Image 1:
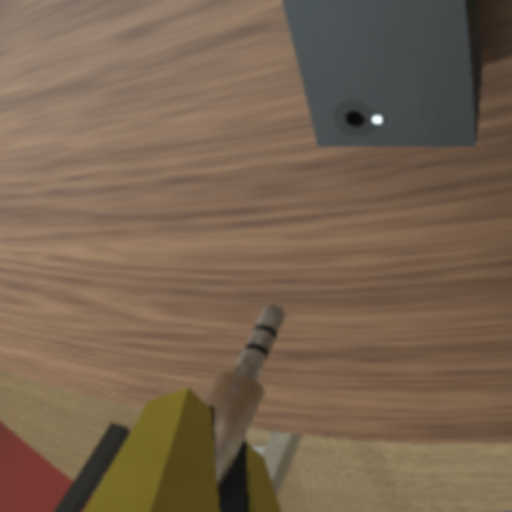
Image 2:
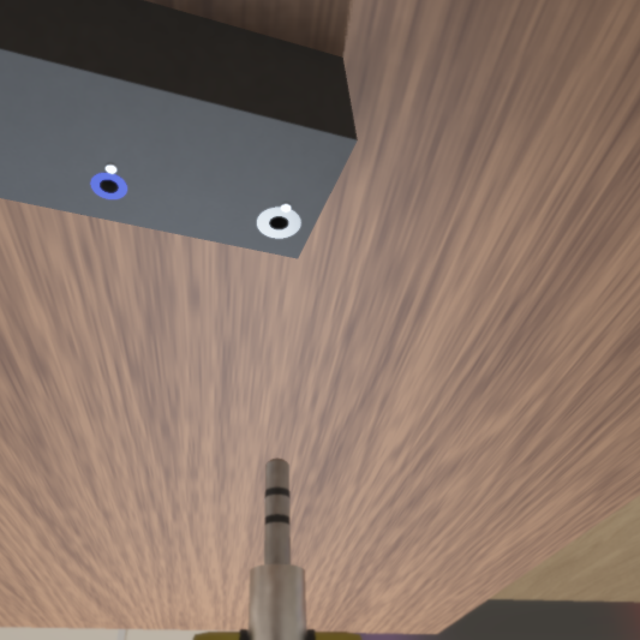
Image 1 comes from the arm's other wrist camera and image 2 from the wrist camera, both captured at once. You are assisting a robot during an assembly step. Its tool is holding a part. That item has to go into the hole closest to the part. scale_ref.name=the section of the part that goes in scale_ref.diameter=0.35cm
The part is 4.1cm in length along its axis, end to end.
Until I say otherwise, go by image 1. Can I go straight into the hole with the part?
Yes. It's lined up and straight, so guide it straight in.
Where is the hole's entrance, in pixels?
(355, 118)
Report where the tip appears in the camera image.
(275, 309)
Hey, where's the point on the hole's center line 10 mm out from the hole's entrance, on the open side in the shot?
(343, 148)
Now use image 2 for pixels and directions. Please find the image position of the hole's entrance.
(278, 222)
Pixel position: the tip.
(277, 461)
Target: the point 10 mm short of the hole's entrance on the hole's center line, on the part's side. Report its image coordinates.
(279, 258)
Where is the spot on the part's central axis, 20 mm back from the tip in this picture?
(277, 628)
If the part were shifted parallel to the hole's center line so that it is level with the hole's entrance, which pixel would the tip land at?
(277, 222)
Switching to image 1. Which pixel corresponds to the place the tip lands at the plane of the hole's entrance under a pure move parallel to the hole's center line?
(354, 117)
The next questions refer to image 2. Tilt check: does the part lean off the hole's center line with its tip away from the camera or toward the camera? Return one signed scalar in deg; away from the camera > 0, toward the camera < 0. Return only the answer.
0
